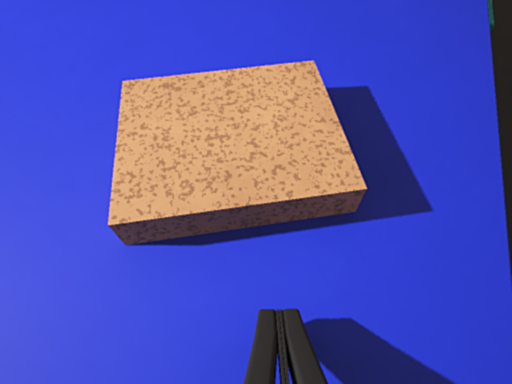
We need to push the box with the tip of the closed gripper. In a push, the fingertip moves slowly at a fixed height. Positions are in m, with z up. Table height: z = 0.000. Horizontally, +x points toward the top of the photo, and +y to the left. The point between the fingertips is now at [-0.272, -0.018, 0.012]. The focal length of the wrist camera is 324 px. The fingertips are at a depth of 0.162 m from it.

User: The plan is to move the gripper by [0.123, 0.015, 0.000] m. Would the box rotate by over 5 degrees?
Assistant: Yes.
